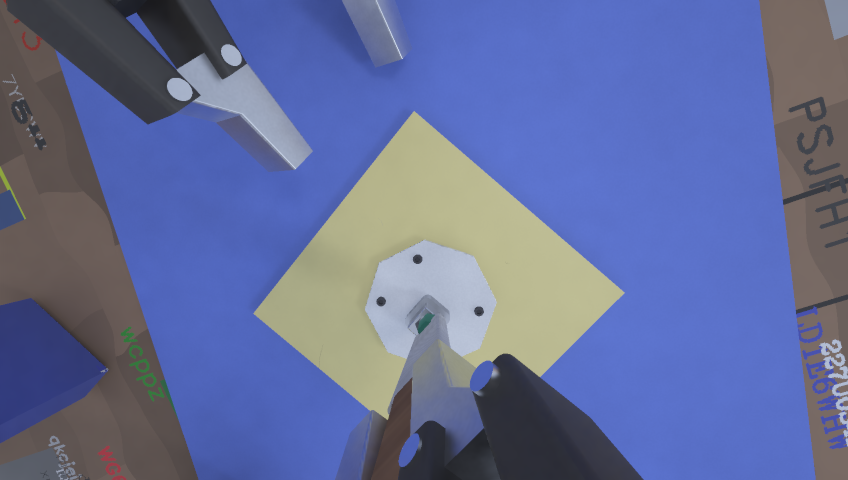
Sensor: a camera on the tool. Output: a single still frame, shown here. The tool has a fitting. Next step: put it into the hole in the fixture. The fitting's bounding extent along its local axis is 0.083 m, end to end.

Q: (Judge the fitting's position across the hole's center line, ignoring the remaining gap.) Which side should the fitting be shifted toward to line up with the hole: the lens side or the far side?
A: the far side
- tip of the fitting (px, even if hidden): [431, 323]
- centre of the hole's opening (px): [426, 326]
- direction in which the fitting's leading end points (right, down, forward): [0.08, -0.13, 0.99]
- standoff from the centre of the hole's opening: 5.3 mm
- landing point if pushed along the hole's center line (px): [431, 318]
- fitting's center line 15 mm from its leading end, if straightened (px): [428, 339]
